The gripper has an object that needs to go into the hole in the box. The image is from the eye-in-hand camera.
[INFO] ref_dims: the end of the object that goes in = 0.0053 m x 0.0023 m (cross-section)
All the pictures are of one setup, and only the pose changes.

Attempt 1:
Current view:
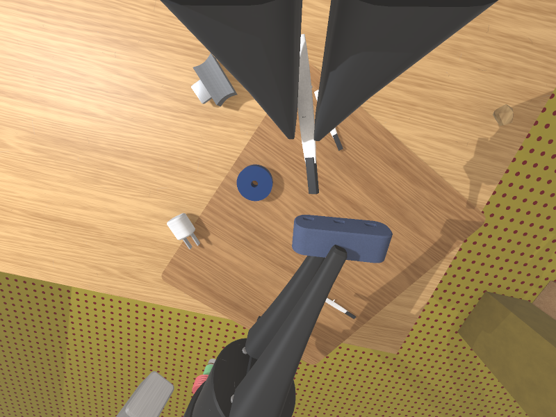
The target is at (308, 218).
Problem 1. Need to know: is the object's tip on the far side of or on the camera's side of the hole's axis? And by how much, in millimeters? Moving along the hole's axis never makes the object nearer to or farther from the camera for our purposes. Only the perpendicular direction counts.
3.7 mm to the camera's side

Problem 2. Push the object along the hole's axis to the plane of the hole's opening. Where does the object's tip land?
(310, 222)

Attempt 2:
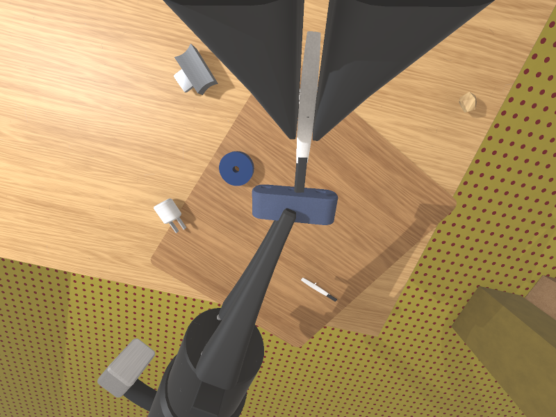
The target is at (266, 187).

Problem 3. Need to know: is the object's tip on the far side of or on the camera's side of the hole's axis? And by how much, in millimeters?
20.3 mm to the camera's side

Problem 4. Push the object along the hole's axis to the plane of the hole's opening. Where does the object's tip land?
(298, 202)

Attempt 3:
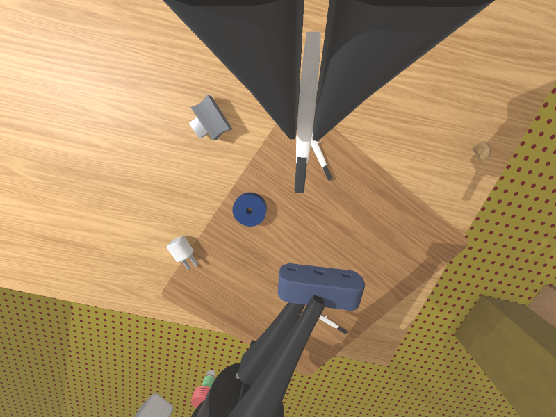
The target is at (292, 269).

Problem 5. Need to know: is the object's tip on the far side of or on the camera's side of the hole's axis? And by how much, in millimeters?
0.0 mm

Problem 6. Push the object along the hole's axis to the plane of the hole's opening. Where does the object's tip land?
(292, 269)

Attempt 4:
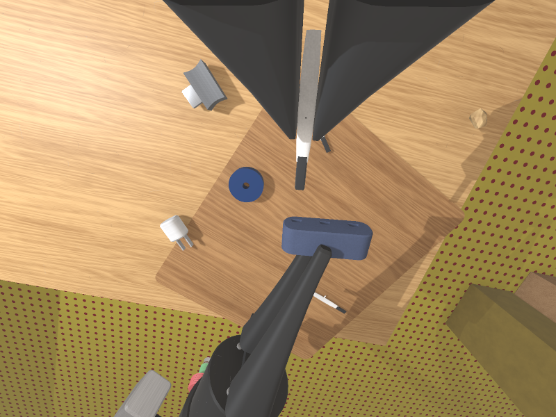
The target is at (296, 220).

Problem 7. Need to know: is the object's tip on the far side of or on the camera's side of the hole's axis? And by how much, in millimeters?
3.8 mm to the camera's side

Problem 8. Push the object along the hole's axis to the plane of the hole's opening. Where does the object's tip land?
(296, 223)

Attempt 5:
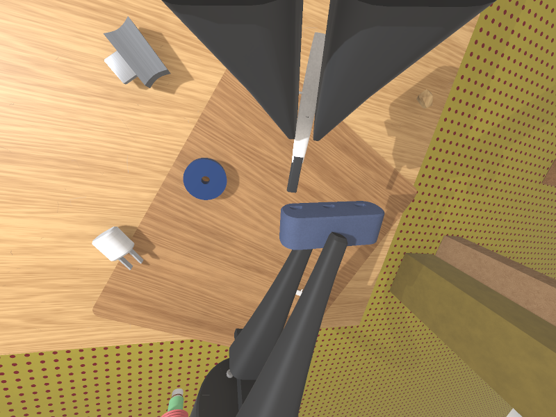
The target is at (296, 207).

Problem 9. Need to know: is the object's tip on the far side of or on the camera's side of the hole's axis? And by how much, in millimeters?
10.8 mm to the far side

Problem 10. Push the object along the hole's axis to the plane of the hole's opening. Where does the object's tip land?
(291, 198)

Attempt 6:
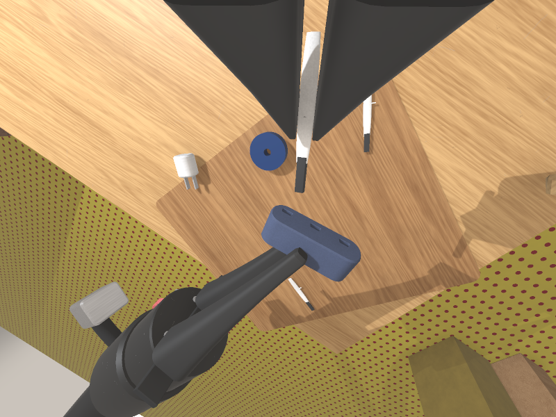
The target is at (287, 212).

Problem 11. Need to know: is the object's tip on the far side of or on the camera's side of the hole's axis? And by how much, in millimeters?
4.6 mm to the far side

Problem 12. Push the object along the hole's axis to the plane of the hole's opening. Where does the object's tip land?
(290, 208)

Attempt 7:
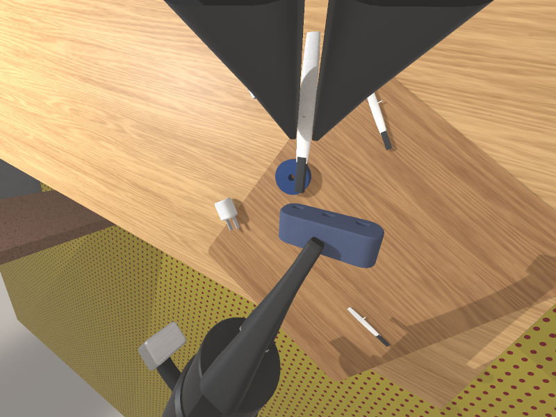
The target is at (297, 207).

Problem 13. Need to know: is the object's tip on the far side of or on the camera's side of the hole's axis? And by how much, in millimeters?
0.0 mm

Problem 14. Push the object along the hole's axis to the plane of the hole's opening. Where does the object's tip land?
(297, 207)

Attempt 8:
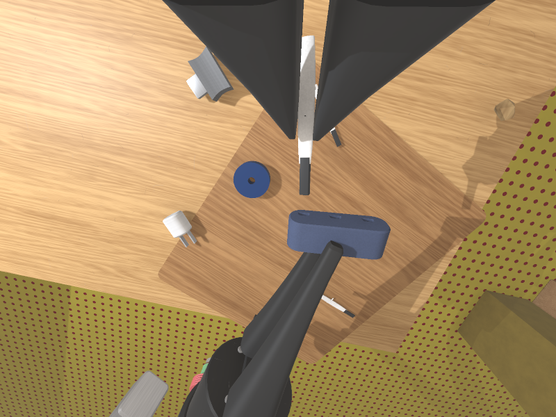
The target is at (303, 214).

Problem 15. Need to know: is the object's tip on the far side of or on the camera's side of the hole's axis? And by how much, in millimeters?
3.0 mm to the camera's side

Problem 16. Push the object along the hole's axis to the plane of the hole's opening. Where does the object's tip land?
(301, 216)
